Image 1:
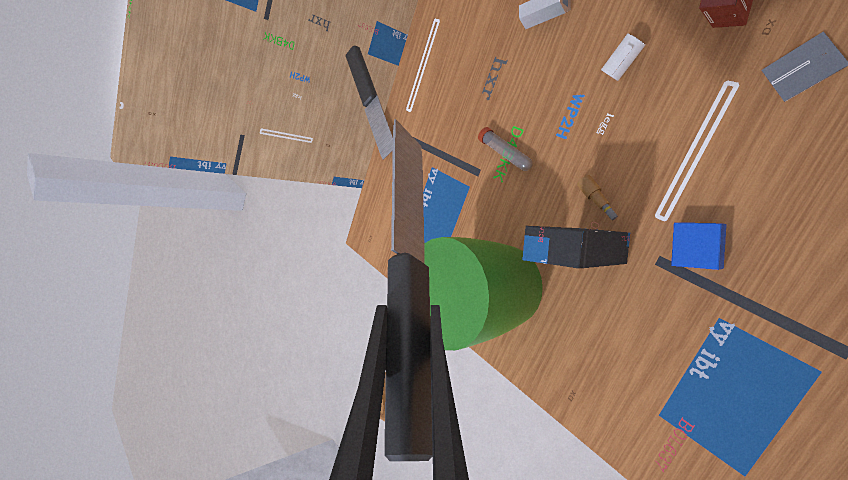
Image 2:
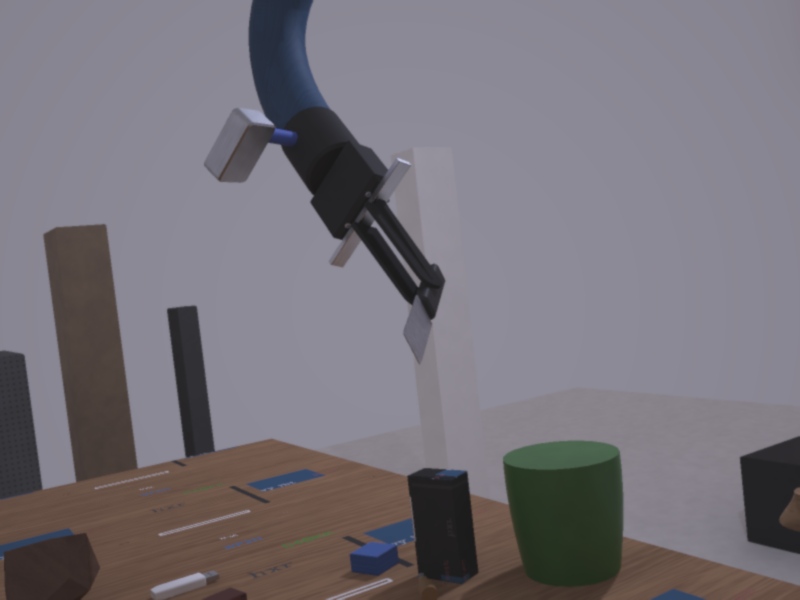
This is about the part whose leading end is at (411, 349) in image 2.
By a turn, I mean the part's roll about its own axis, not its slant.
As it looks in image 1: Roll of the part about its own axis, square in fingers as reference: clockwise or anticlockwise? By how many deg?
30° anticlockwise

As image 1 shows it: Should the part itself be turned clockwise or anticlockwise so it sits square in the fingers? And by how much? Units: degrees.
30° clockwise

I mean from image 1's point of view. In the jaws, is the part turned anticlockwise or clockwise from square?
Anticlockwise

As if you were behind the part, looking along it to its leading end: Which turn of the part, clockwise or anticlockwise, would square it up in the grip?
Clockwise
